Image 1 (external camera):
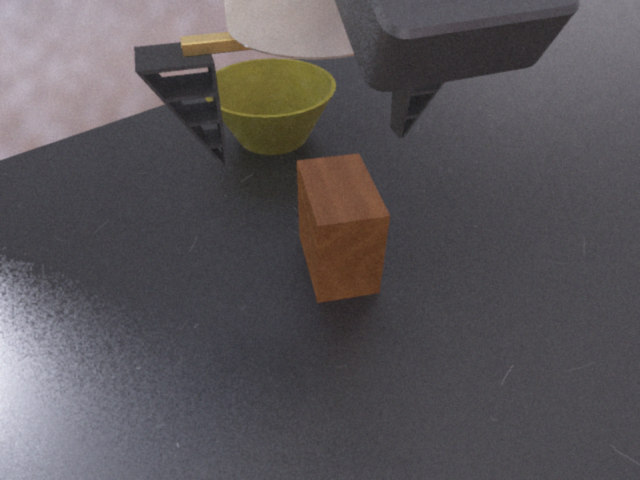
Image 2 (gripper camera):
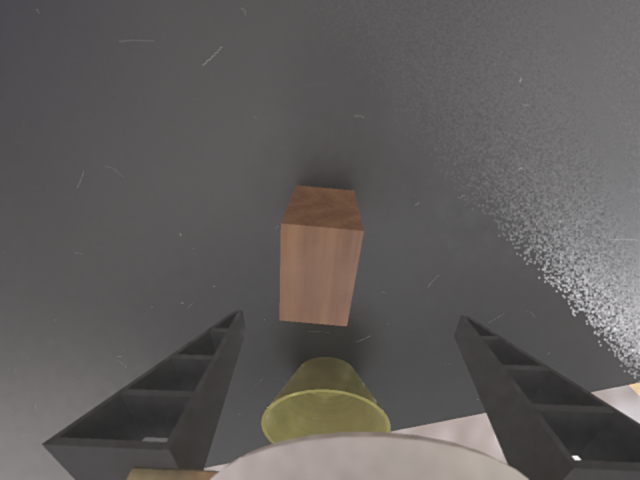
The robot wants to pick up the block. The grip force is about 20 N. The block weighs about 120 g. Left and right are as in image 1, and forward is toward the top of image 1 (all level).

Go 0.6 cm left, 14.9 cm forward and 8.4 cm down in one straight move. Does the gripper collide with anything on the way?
Yes.
